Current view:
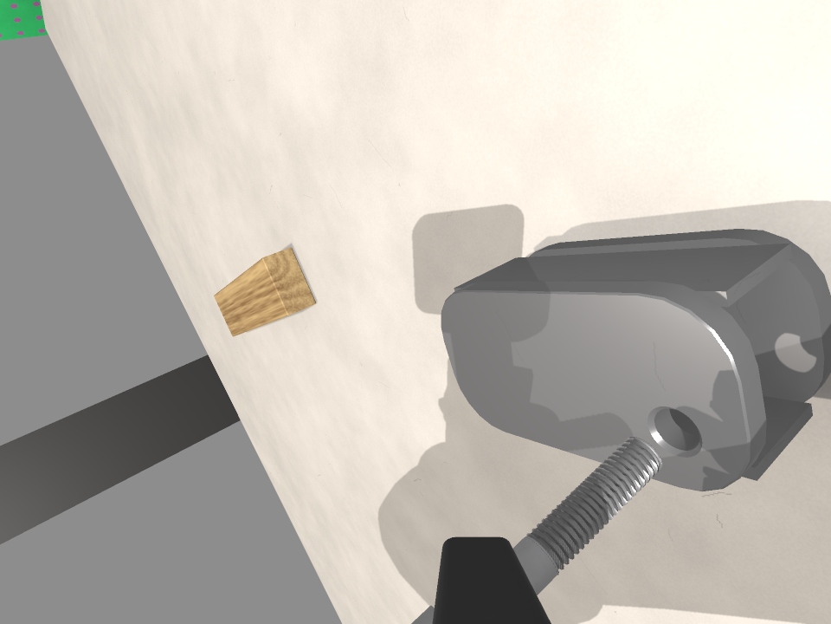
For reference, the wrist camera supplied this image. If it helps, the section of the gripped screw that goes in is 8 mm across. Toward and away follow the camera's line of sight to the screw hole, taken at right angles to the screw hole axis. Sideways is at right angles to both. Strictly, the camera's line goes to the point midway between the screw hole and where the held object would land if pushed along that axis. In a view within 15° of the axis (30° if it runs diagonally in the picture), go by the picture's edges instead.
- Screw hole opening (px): [673, 431]

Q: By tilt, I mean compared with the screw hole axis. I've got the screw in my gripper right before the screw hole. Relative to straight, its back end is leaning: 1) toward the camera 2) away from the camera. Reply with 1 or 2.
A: 2

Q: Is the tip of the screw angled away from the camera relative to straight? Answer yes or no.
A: no

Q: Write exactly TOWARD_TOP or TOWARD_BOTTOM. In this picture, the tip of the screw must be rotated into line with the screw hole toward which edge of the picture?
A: TOWARD_BOTTOM

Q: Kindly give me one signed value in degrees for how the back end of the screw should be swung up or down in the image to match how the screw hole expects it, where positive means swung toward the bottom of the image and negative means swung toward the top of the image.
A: -2°
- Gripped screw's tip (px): [644, 452]
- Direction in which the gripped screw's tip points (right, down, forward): [0.77, -0.53, 0.35]
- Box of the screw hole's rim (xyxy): [651, 410, 697, 452]
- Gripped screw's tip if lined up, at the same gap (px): [643, 459]
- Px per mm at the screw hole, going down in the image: 5.5

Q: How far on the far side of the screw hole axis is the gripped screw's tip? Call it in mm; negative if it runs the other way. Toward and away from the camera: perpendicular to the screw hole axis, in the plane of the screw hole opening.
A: -1.6

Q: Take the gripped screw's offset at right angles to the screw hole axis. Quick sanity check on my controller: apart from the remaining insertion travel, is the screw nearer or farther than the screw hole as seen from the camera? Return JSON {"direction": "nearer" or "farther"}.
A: {"direction": "nearer"}
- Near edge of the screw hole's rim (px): [686, 420]
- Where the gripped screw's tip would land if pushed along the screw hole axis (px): [674, 425]
